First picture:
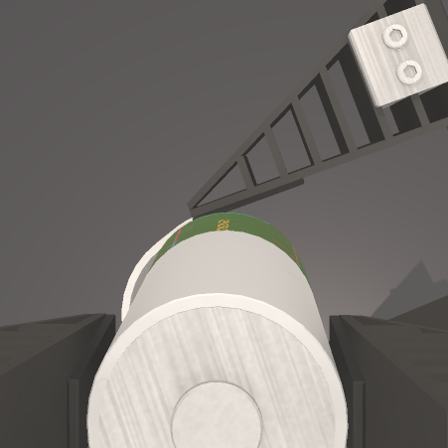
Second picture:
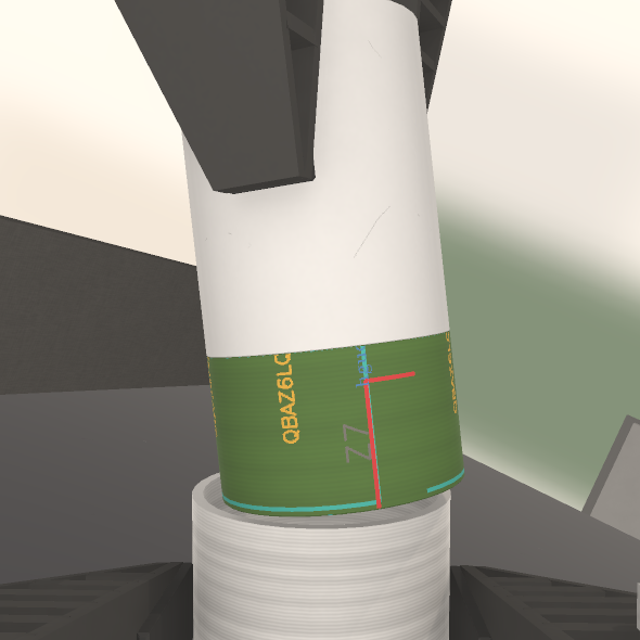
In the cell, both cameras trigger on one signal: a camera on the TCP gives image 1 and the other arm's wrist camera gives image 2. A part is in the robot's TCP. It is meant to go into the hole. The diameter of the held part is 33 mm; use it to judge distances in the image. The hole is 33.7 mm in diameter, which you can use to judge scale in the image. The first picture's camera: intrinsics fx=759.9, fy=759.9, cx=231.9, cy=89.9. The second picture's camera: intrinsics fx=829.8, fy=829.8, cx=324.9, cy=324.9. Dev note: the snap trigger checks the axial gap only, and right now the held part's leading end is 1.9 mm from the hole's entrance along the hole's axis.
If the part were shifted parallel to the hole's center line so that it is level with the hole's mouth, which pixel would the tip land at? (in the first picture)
(228, 290)
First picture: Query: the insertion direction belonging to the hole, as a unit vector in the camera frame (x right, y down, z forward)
[0.02, 0.11, 0.99]
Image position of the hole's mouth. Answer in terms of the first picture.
(209, 314)
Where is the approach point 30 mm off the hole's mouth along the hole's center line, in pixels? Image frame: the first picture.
(201, 346)
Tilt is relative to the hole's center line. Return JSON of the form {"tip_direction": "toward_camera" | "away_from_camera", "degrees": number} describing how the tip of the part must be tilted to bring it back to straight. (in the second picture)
{"tip_direction": "away_from_camera", "degrees": 3}
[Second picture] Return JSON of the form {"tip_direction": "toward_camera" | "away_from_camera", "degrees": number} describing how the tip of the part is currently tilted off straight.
{"tip_direction": "toward_camera", "degrees": 3}
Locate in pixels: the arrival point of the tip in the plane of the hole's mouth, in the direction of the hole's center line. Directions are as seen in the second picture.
(343, 498)
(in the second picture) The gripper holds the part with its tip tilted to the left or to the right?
The tip is tilted to the right.
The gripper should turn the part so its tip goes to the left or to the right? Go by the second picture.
So the tip goes to the left.
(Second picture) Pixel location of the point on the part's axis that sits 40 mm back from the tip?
(312, 193)
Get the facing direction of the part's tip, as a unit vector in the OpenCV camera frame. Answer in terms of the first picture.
[0.02, -0.01, 1.00]
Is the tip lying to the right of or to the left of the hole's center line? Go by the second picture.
right
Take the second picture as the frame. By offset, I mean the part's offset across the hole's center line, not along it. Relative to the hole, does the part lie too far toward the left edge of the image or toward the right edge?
It lies too far toward the right edge.
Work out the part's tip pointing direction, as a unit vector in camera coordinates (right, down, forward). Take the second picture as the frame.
[0.11, 0.99, 0.03]
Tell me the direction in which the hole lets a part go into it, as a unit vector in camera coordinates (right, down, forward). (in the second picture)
[0.00, 1.00, 0.07]
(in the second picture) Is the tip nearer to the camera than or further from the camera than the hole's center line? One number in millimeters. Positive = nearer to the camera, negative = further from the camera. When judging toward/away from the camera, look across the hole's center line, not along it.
5.3
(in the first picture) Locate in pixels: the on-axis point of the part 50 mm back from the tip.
(219, 389)
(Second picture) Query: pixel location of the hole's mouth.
(321, 488)
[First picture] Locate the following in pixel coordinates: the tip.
(228, 291)
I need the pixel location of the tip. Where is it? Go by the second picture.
(343, 485)
